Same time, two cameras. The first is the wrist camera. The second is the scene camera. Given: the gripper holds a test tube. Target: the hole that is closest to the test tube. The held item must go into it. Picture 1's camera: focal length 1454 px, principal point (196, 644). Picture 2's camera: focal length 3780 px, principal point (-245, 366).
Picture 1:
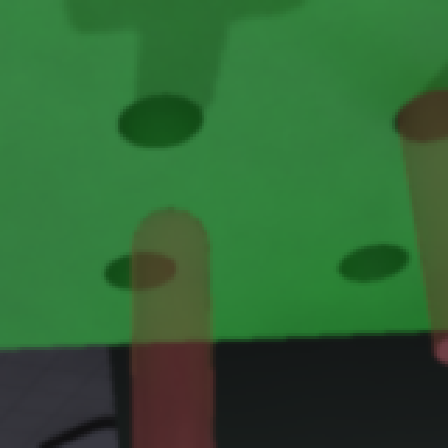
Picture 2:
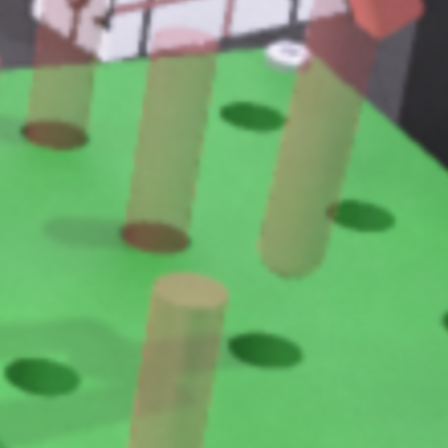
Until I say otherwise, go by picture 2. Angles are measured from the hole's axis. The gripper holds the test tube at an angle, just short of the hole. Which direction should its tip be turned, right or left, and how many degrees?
Right, 3 degrees
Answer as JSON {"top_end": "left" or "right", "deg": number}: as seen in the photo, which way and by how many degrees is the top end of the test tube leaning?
{"top_end": "right", "deg": 3}
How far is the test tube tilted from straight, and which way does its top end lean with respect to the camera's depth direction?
4 degrees, top end toward the camera
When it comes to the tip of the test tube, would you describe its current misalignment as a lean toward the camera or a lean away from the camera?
Away
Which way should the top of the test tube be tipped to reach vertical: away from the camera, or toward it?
away
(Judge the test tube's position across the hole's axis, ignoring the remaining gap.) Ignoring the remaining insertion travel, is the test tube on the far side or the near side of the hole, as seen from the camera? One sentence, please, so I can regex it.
It is on the far side.
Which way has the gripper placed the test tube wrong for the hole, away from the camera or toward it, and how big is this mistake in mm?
Away from the camera, 1 mm.
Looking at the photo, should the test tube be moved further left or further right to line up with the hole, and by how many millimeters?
Further left, 1 mm
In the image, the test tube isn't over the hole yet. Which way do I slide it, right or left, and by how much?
Left, 1 mm
